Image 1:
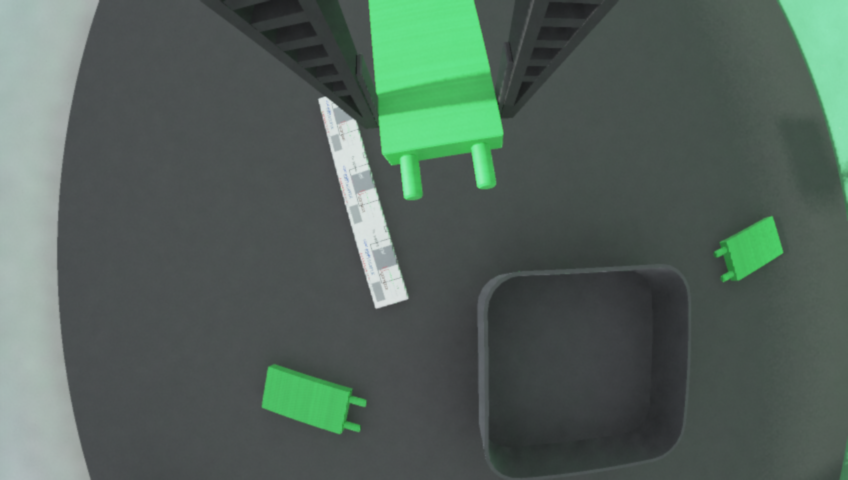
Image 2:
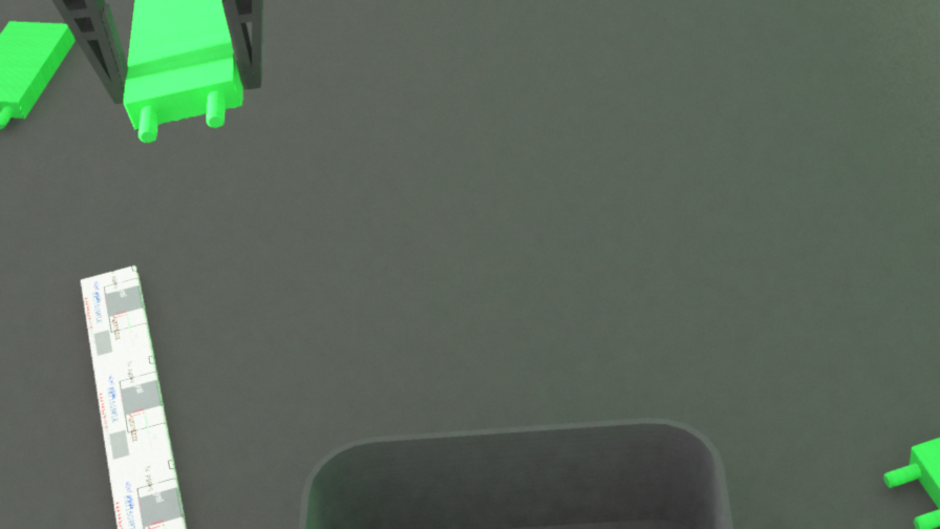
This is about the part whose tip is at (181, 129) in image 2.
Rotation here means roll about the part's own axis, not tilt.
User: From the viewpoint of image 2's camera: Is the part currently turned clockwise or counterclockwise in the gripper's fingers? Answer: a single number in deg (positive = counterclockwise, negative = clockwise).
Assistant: 5

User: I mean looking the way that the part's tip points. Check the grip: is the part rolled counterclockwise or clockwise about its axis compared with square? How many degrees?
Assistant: Clockwise, 5°

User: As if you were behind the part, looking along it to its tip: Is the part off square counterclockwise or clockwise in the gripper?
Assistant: Clockwise
